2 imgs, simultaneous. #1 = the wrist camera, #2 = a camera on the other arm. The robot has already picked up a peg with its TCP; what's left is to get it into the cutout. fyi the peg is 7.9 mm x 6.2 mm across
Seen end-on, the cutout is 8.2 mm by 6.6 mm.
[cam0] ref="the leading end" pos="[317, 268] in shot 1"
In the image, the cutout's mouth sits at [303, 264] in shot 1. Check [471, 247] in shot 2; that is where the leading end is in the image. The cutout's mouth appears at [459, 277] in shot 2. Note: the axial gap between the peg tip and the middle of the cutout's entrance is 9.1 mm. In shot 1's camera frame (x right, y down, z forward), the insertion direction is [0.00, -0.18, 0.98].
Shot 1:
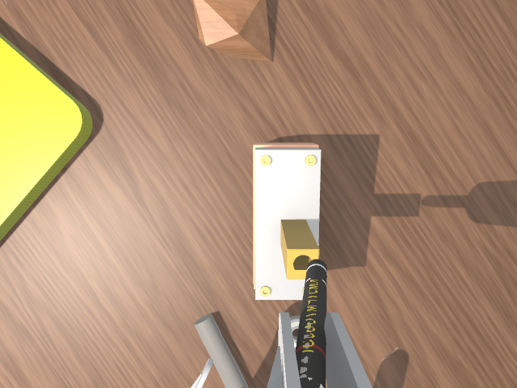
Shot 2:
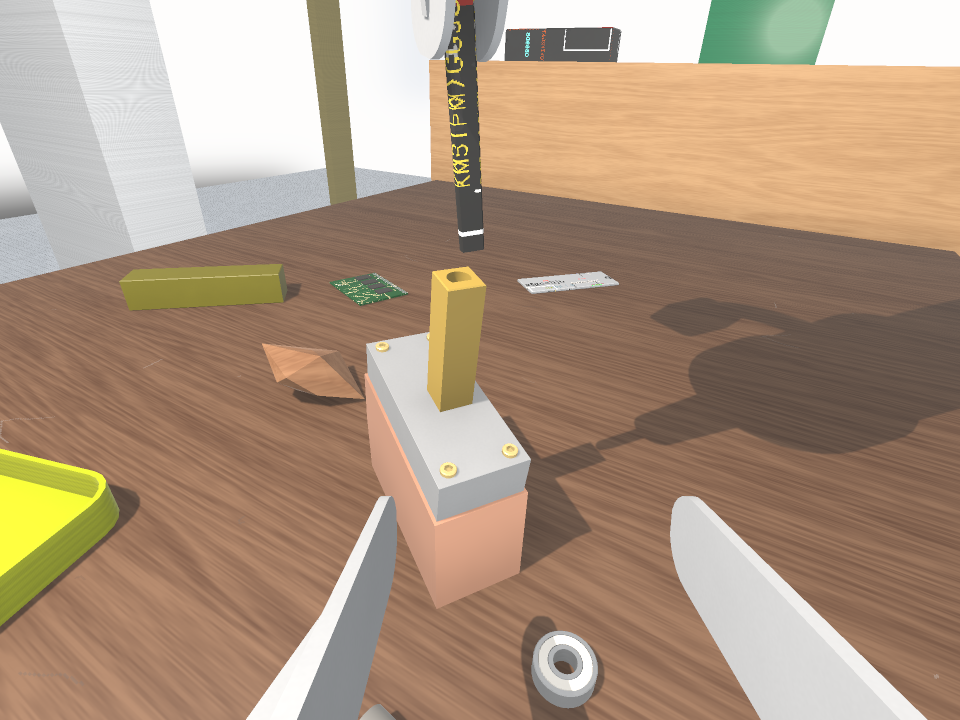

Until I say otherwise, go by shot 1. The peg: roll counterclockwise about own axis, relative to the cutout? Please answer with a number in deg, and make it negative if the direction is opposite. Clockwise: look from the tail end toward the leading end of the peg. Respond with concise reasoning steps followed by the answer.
Across its leading end, its midline runs from [307, 265] to [326, 271]
Matched to the cutout, that would run from [307, 267] to [327, 269]
So it's rolled about 12° clockwise
=> -12
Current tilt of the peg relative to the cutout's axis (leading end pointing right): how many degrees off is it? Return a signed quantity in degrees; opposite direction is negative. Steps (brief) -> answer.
Leading end at [317, 268]
50 mm back along its center line: [312, 331]
If it were straight, that would be at [341, 330]
The difference has a component of 27.8 px left
At about 3.58 px/mm, that's 27.8 / 3.58 = 7.8 mm
Its tail end leans asin(7.8 / 50) = 9° that way, so its leading end points right
=> +9
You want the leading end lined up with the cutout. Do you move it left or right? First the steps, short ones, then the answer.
Leading end at [317, 268], cutout at [303, 264]
Gap along the axis ≈ 9.1 mm
Pushed straight in, it lands at [314, 260]
Its miss has a component of 11.5 px right
Scale that way ≈ 2.41 px/mm
Offset = 11.5 / 2.41 = 4.8 mm
=> left
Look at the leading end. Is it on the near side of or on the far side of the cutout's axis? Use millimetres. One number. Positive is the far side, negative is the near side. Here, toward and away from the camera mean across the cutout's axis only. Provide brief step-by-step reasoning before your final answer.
Shot 1: leading end at [317, 268], cutout at [303, 264]
Shot 2: leading end at [471, 247], cutout at [459, 277]
Let g be the gap along the axis, d the offset away from shot 1's camera, and s the offset to the right in shot 1
s ≈ 4.8 mm
In shot 1 it looks 3.0 mm out along the axis: 0.35 g + 0.94 d - 0.04 s = 3.0
In shot 2 it looks 9.7 mm out along the axis: 0.88 g - 0.33 d + 0.34 s = 9.7
Solving: g = 9.2 mm, d = 0.0 mm
=> 0.0
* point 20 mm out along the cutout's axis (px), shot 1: [308, 282]
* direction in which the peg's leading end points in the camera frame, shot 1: [0.16, -0.19, 0.97]
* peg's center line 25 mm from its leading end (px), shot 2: [467, 169]
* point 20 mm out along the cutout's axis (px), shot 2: [463, 218]
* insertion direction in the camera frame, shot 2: [-0.10, 0.79, 0.61]
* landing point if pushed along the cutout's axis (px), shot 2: [469, 273]
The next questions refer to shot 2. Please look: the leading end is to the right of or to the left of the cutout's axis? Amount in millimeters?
3.3 mm right
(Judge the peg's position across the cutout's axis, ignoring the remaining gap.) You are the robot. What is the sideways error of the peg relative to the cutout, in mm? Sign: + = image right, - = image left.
+3.3 mm
